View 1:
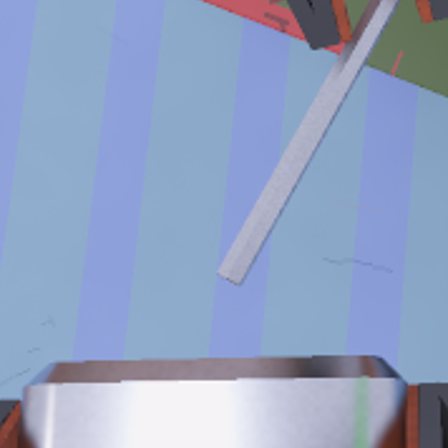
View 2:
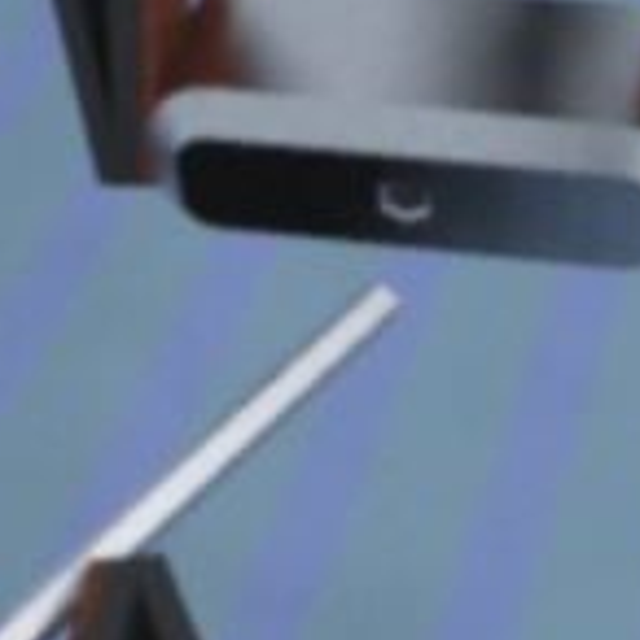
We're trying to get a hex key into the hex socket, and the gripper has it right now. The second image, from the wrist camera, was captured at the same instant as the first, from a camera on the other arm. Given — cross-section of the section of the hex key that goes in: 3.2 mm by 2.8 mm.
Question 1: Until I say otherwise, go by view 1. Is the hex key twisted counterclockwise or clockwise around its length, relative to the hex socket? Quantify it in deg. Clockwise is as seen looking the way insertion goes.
Unclear from this view: probably between 11.0° clockwise and 20.0° counterclockwise. A closer look or another angle would help.

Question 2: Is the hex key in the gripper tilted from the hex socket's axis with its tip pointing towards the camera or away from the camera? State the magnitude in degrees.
6.8° away

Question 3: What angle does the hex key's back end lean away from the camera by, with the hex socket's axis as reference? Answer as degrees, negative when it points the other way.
-6.8

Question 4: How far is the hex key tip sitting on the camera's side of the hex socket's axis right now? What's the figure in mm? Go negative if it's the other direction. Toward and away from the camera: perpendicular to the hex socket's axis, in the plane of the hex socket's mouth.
-1.1

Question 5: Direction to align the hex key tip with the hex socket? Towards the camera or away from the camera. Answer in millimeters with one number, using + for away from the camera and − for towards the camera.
-1.1
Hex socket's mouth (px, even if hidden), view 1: [223, 362]
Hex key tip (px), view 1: [228, 280]
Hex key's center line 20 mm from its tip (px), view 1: [316, 122]
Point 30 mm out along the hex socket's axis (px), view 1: [232, 93]
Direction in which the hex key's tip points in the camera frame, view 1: [-0.46, 0.85, -0.25]
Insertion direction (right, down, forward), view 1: [0.02, 0.95, -0.32]
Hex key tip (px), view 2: [384, 299]
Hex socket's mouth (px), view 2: [405, 199]
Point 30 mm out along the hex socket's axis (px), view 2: [324, 530]
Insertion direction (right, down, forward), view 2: [0.19, -0.61, 0.77]
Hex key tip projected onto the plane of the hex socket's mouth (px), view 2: [405, 210]
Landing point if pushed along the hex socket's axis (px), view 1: [225, 363]

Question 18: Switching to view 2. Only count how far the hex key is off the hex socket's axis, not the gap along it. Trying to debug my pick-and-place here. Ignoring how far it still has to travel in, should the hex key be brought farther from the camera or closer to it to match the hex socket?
Closer

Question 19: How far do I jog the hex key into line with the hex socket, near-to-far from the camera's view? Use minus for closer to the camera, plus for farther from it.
-1.1 mm
